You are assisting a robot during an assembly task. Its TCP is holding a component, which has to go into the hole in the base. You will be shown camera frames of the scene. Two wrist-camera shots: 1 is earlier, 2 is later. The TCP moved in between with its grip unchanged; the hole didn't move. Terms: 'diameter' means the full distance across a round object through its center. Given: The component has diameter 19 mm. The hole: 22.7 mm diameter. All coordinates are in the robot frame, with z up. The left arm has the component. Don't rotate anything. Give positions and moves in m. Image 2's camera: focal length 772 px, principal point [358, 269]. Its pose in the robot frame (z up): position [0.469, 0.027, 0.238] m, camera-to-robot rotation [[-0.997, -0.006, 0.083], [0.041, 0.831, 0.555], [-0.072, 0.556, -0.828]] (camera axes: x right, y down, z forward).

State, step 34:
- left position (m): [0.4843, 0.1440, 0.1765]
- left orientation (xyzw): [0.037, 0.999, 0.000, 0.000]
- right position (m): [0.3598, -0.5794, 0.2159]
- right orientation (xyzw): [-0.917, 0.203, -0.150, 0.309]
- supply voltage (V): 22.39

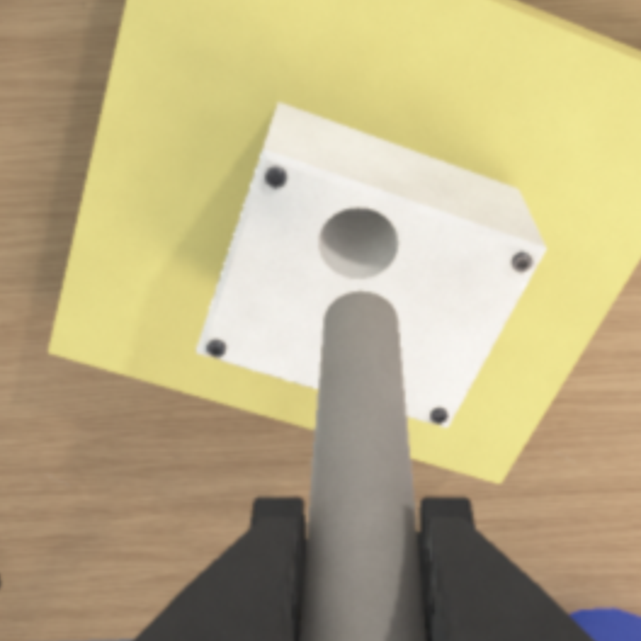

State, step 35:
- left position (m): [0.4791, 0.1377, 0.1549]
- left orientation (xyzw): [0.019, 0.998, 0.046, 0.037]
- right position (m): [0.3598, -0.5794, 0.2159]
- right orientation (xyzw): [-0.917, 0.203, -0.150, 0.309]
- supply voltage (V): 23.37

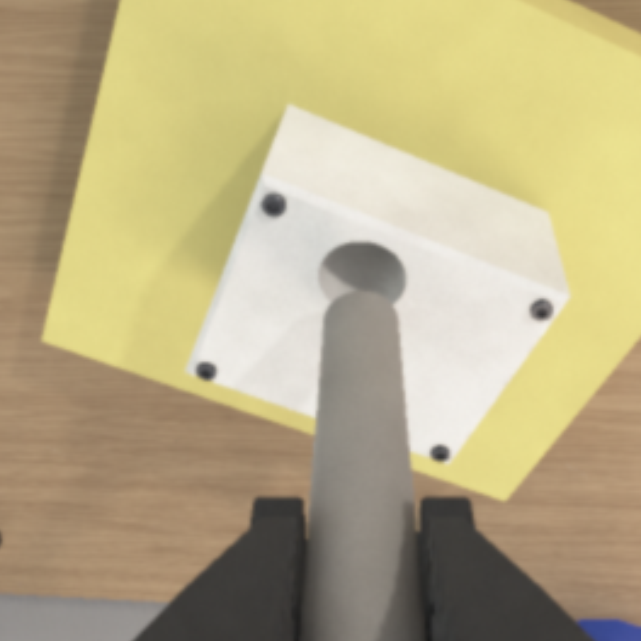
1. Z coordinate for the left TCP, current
0.1549 m
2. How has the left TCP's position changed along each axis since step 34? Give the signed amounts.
[-0.0052, -0.0063, -0.0216]
